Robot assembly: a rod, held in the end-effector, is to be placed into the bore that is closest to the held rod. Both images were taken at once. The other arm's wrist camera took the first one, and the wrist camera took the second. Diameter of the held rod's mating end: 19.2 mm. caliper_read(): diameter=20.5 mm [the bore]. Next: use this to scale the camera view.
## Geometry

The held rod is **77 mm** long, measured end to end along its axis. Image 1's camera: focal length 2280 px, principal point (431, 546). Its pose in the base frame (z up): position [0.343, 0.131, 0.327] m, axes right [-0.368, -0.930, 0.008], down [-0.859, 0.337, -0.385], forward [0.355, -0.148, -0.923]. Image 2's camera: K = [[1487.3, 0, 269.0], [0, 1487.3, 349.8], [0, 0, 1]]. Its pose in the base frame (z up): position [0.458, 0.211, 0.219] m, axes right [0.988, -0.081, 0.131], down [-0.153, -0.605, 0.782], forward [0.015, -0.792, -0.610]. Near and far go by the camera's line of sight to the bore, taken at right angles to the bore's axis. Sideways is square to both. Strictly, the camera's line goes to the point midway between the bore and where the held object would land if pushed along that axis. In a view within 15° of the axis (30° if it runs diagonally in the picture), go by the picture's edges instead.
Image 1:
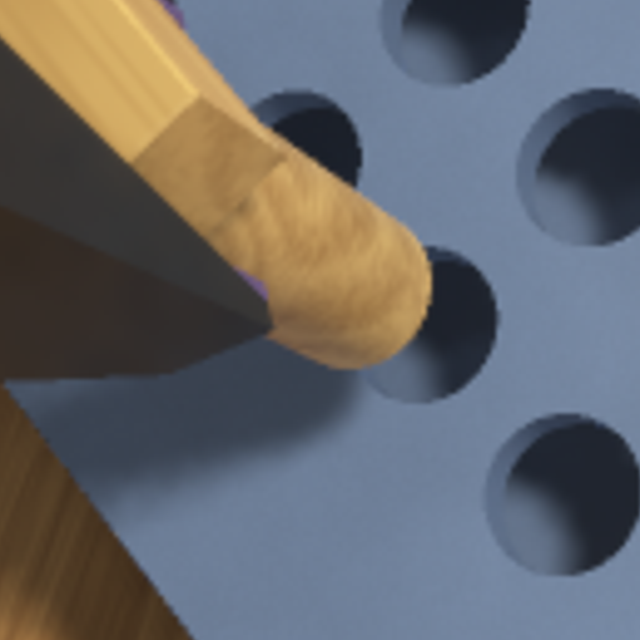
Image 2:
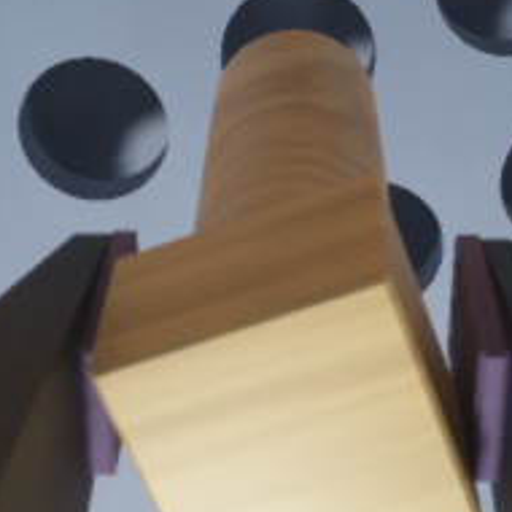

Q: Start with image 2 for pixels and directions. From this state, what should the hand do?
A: It's lined up and straight, so push it straight in.

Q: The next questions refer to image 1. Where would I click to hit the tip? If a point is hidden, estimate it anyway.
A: (359, 292)

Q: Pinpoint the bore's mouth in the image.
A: (421, 325)

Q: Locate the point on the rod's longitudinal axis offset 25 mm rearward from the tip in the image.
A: (274, 241)

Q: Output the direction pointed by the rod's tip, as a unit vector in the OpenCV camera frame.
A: [0.34, 0.12, 0.93]

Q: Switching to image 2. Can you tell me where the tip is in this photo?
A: (294, 105)

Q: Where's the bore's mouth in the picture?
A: (298, 56)

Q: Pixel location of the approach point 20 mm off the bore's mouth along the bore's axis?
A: (297, 107)

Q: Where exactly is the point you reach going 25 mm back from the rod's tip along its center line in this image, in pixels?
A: (293, 185)

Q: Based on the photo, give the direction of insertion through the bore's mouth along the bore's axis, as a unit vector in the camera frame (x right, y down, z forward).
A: [0.02, -0.48, 0.88]

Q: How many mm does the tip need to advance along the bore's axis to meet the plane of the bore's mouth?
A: 20.8 mm

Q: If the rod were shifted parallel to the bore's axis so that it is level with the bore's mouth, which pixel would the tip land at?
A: (295, 53)

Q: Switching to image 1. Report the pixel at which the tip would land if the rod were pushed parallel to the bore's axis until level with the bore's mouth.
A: (418, 328)

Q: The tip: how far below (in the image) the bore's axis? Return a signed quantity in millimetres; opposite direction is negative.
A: 0.5
